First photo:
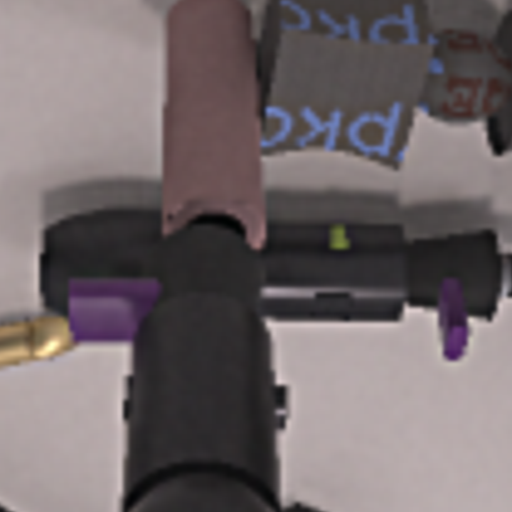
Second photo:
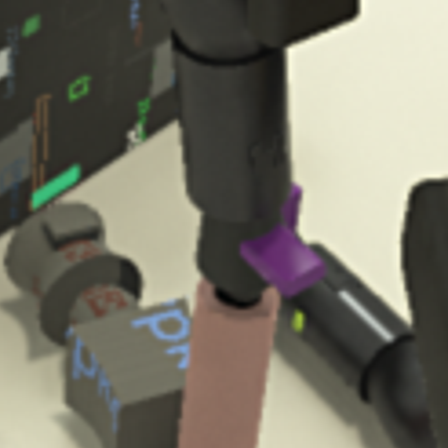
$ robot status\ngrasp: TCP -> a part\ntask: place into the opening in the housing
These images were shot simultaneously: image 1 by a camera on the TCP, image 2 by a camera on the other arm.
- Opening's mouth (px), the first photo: (214, 234)
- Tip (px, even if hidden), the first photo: (202, 247)
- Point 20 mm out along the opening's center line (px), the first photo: (217, 358)
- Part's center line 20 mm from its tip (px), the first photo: (202, 345)
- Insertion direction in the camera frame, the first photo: [-0.01, -0.73, 0.69]
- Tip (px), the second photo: (246, 287)
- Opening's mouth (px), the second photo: (237, 292)
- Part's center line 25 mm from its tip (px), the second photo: (237, 163)
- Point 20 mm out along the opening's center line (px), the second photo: (251, 183)
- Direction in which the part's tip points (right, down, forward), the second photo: [0.11, 0.82, 0.56]
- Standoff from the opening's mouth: 2 mm
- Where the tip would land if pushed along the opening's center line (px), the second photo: (245, 297)
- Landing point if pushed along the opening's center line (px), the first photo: (202, 237)
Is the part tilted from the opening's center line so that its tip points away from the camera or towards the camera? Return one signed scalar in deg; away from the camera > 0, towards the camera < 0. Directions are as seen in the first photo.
11.6
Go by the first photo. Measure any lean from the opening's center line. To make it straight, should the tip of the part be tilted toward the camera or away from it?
The tip should be tilted 11.6° toward the camera.
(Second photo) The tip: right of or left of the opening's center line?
Right
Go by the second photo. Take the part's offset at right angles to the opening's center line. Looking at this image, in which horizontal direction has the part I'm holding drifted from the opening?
To the right.
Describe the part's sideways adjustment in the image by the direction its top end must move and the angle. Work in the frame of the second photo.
Right, 8.2°
